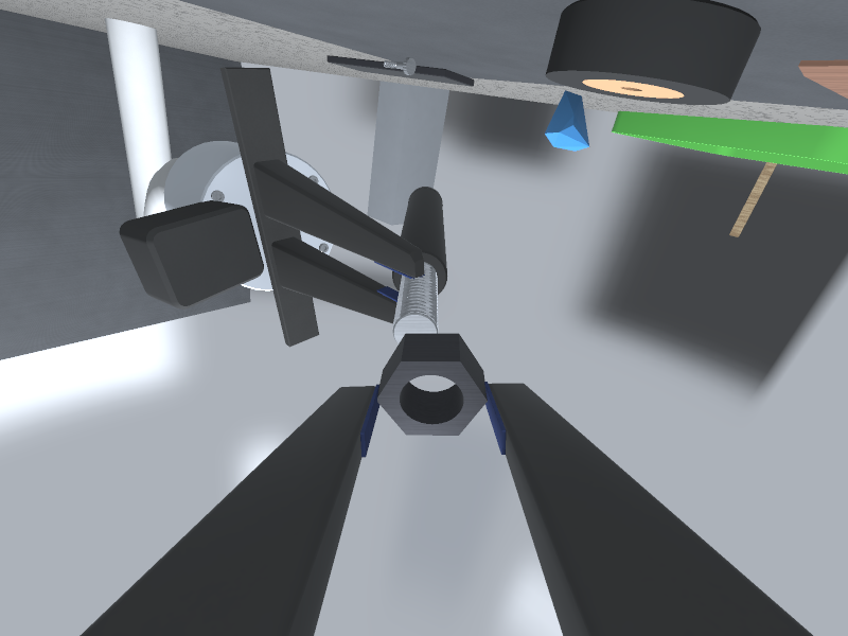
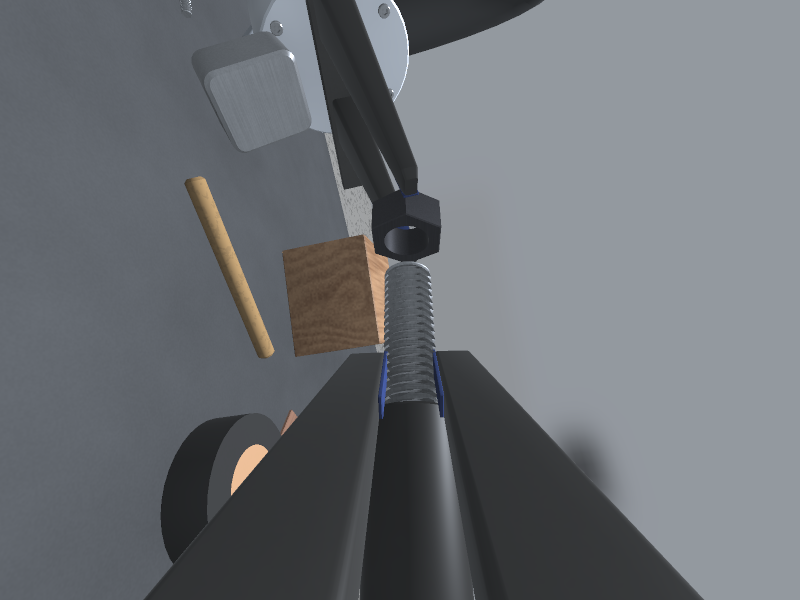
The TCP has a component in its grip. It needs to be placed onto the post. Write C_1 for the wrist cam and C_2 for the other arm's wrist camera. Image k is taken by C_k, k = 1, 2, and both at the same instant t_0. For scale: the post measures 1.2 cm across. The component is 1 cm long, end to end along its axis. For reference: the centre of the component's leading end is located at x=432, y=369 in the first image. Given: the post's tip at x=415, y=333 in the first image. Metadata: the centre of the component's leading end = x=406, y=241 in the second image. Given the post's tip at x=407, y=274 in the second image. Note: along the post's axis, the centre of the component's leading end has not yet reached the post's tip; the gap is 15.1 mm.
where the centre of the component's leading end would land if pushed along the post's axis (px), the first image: x=433, y=333
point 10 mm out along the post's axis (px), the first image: x=413, y=356
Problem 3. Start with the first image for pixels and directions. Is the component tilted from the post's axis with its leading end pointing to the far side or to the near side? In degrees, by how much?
0.6° to the near side
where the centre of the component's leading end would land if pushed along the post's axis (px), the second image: x=407, y=284
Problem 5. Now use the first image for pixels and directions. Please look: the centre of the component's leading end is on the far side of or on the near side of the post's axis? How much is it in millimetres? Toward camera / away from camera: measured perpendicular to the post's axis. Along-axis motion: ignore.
0 mm
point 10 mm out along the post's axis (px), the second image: x=406, y=244
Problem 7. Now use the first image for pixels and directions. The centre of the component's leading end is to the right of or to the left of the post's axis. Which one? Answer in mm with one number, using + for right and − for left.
4
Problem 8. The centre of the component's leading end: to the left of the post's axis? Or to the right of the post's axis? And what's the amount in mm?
4 mm right
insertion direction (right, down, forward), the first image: [0.02, -0.49, 0.87]
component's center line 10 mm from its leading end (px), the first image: x=431, y=400
